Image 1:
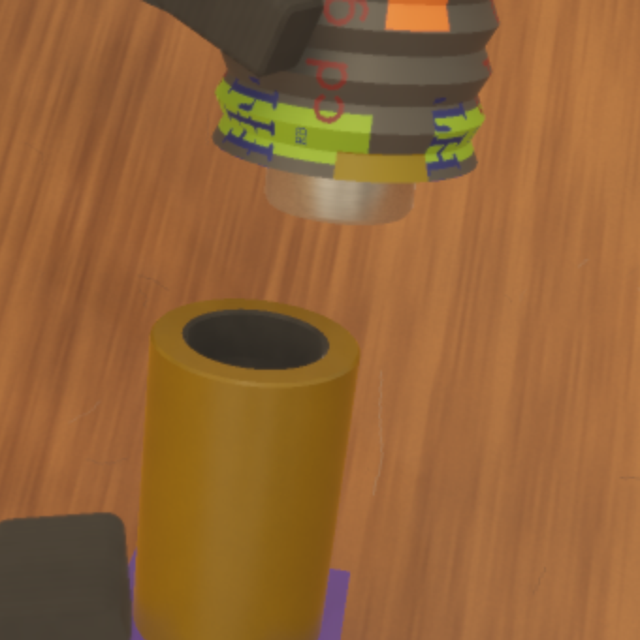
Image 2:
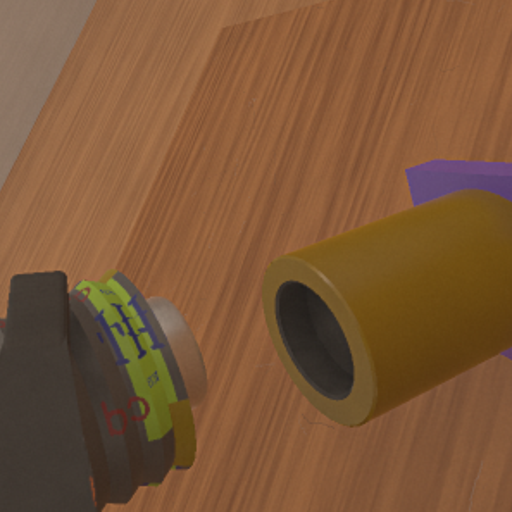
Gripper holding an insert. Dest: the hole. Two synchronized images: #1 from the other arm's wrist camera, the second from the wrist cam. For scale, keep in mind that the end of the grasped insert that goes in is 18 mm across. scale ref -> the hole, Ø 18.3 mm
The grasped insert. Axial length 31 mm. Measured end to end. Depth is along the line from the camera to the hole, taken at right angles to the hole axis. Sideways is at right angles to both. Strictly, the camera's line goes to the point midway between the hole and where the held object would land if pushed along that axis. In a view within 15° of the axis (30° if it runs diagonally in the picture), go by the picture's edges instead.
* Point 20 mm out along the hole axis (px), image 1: x=271, y=190
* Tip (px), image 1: x=337, y=204
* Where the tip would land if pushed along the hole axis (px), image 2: x=276, y=307
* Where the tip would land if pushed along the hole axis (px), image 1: x=318, y=356

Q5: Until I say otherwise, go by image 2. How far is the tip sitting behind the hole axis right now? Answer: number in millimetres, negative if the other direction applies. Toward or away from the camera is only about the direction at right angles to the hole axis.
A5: 6.4

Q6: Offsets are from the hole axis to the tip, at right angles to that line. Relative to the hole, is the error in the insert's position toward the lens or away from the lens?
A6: Away from the lens
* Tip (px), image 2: x=178, y=347
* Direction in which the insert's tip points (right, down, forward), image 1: [-0.08, 0.90, 0.43]
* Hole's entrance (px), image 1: x=255, y=338
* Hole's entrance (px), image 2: x=311, y=338

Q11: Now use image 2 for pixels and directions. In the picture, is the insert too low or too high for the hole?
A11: It's too high in the picture.

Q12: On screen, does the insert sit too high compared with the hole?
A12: Yes
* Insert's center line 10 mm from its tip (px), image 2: x=126, y=372
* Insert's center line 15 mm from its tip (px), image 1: x=352, y=78
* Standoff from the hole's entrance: 20.4 mm

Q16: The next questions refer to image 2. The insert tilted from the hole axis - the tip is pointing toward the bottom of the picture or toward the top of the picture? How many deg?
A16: 3 degrees up

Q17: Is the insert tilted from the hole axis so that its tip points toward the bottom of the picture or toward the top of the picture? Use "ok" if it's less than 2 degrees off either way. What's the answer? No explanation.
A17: Up
